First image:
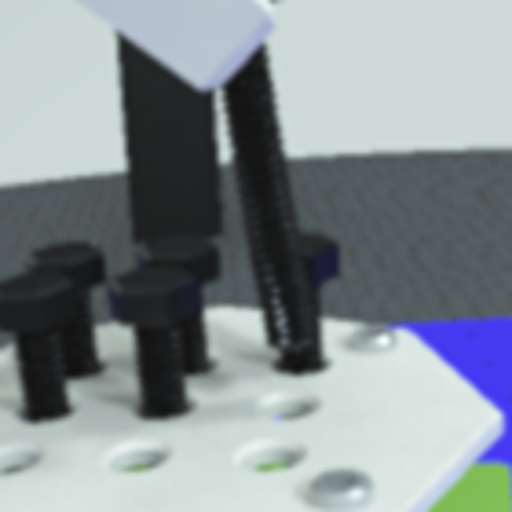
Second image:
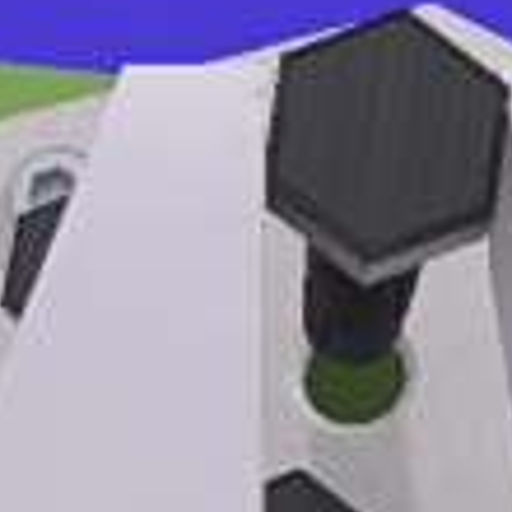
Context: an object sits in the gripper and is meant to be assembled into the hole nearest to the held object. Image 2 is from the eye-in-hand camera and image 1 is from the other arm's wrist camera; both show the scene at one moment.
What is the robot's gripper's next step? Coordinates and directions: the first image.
Swing the object's top 7 degrees right and 7 degrees away from the camera, pivoting on its tip. Move the object 0.9 mm left and 0.8 mm away from the camera. Then push it straight in.
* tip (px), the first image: (291, 339)
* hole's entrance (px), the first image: (287, 405)
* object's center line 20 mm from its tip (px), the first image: (262, 176)
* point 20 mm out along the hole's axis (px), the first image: (278, 241)
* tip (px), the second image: (352, 318)
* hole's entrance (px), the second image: (352, 370)
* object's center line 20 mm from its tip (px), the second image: (365, 249)
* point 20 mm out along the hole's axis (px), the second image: (319, 274)
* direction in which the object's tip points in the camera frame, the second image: [0.00, 0.24, 0.97]
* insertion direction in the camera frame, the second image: [0.12, 0.35, 0.93]
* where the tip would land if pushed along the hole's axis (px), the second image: (364, 356)
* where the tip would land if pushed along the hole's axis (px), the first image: (295, 407)
